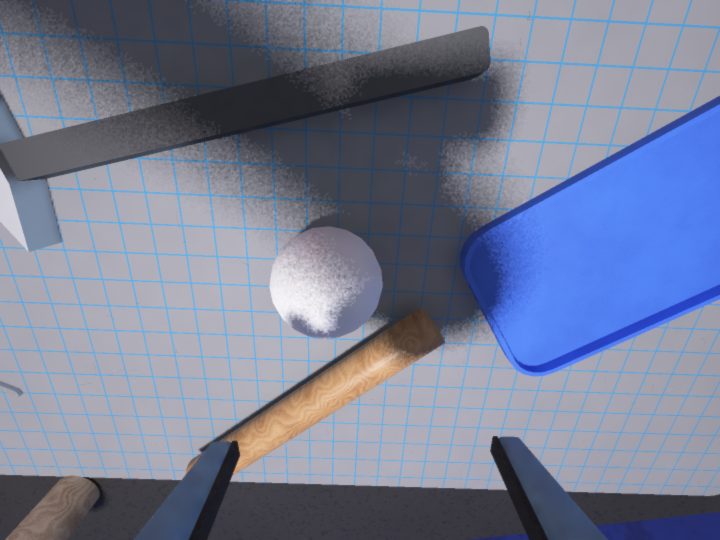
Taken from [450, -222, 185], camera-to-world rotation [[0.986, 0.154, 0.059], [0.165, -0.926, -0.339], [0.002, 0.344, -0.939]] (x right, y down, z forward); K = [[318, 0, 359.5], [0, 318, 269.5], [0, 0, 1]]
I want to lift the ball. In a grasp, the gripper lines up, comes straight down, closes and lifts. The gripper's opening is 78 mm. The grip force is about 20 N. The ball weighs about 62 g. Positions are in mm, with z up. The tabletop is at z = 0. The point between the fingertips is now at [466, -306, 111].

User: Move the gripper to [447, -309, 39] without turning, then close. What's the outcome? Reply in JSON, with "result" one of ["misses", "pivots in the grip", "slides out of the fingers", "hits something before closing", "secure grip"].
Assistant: {"result": "slides out of the fingers"}
